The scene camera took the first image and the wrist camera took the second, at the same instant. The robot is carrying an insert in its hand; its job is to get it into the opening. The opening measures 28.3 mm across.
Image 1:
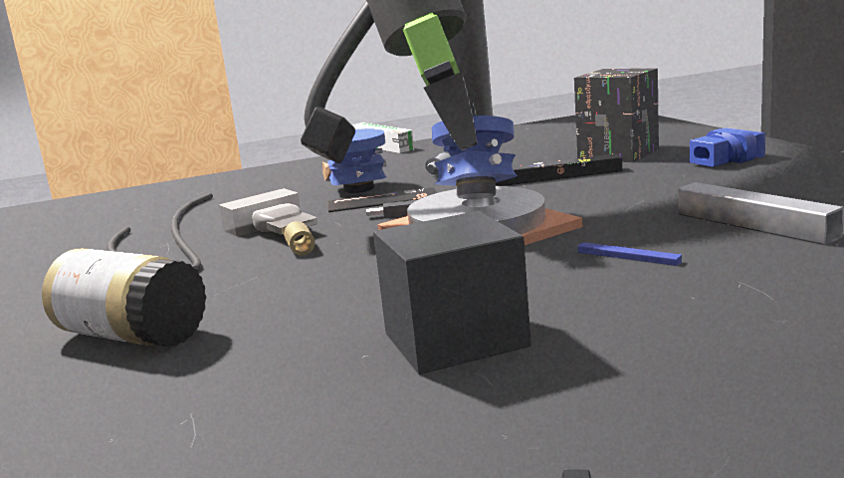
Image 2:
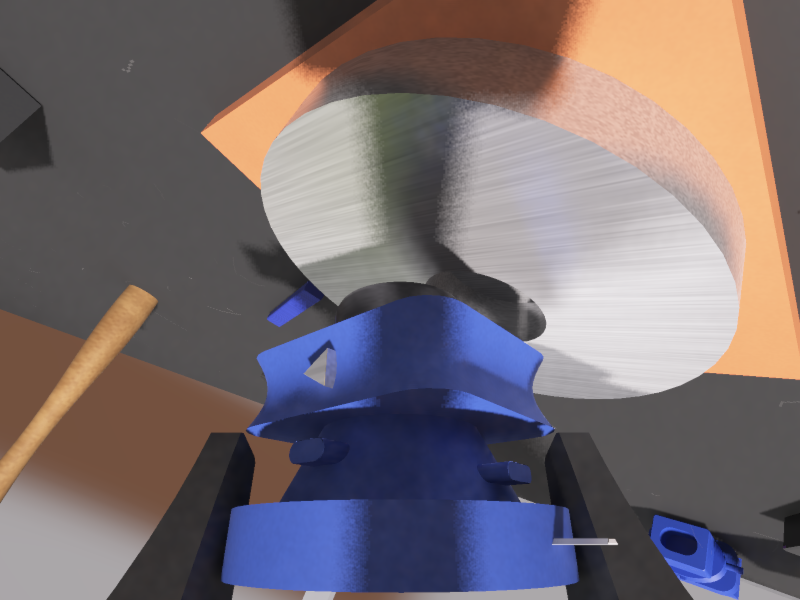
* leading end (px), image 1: (476, 196)
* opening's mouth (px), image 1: (481, 201)
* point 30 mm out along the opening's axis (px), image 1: (477, 161)
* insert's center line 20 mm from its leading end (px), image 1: (474, 168)
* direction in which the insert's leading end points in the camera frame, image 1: [0.05, 0.99, -0.10]
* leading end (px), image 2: (400, 311)
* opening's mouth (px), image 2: (482, 309)
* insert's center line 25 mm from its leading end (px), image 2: (400, 425)
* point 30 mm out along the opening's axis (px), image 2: (434, 434)
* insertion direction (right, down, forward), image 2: [0.40, -0.82, 0.42]
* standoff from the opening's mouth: 9 mm
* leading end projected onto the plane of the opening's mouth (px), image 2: (414, 280)
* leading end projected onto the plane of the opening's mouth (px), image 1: (477, 208)
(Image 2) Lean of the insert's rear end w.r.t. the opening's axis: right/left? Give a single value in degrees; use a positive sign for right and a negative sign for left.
23
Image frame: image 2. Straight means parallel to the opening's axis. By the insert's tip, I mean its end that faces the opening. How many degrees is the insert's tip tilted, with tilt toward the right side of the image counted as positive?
-23°
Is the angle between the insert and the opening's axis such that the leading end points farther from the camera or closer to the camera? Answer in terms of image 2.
farther
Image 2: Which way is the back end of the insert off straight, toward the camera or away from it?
Toward the camera, by 3°.
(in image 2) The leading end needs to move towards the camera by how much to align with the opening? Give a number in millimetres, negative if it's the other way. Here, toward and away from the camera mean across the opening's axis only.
0
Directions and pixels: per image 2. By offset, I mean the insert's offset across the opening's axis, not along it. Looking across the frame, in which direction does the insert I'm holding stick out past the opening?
To the left.
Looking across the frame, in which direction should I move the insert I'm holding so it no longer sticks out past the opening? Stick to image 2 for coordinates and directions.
To the right.
